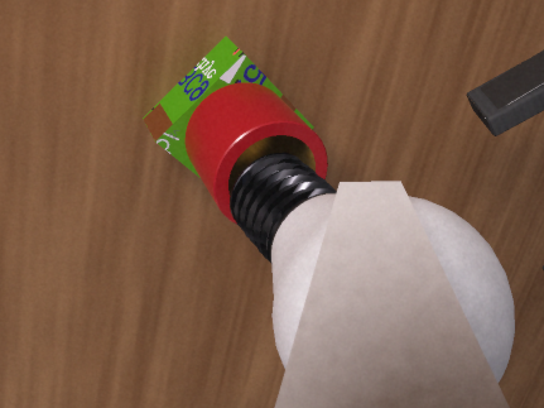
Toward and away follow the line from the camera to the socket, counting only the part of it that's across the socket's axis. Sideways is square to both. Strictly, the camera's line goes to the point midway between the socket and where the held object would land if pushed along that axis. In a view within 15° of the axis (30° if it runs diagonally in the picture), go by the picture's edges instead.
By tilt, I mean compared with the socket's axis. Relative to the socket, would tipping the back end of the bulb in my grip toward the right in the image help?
No
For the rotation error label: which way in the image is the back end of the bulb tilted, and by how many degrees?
Right, 5°
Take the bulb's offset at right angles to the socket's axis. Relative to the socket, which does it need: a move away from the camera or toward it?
toward
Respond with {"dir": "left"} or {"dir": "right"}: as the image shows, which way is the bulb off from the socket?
{"dir": "left"}
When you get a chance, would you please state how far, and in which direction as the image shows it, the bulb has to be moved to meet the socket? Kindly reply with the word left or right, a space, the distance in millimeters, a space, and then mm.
right 3.4 mm
